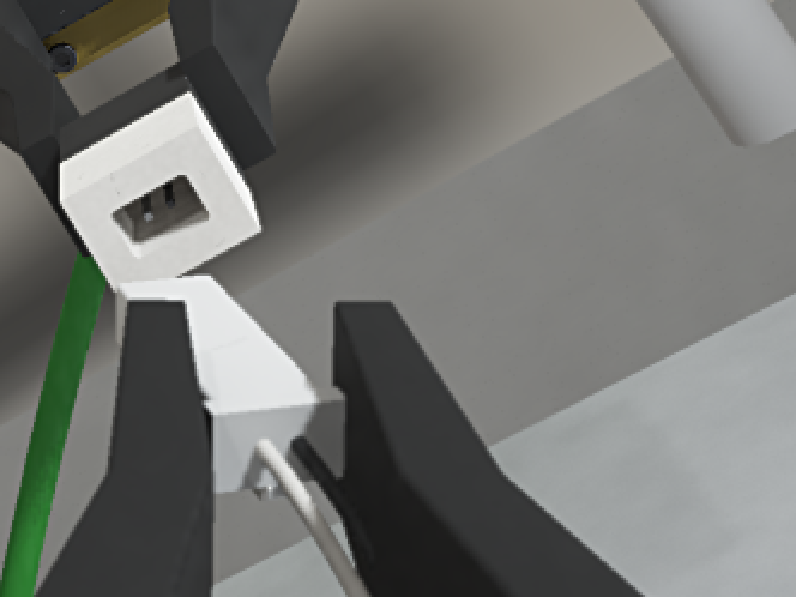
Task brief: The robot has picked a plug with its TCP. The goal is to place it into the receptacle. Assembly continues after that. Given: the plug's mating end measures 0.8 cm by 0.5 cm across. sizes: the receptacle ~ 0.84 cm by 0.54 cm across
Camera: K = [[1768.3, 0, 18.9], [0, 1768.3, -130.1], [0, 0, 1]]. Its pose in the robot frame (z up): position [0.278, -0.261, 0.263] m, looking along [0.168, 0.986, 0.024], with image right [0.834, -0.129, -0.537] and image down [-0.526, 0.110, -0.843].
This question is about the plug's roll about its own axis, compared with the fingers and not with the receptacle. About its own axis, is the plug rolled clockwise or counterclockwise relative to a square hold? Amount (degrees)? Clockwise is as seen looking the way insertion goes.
0°

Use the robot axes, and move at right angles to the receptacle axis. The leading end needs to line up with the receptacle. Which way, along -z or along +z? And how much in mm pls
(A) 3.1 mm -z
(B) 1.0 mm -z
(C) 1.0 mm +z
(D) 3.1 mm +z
A

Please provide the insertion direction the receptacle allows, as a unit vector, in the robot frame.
[0.27, 0.95, 0.15]

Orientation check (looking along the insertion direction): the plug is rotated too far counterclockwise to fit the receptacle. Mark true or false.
False

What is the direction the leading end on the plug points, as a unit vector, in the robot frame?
[0.03, 0.96, 0.26]

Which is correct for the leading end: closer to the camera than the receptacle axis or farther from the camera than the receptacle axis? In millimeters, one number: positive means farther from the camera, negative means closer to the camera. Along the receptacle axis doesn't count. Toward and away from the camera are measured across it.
-3.1

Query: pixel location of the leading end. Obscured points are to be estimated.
(162, 307)

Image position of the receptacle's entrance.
(160, 216)

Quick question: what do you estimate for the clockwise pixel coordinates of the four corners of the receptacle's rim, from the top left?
(108, 214), (184, 172), (212, 218), (136, 259)

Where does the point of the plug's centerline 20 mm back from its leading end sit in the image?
(254, 415)

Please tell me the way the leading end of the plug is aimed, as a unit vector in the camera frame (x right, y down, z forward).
[-0.24, -0.13, 0.96]

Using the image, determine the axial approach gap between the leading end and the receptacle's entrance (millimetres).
28.2 mm

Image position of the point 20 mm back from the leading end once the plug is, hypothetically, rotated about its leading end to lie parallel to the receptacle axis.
(178, 427)

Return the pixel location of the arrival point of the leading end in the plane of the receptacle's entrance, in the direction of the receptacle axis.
(146, 187)

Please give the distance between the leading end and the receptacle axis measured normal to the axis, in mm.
3.2 mm
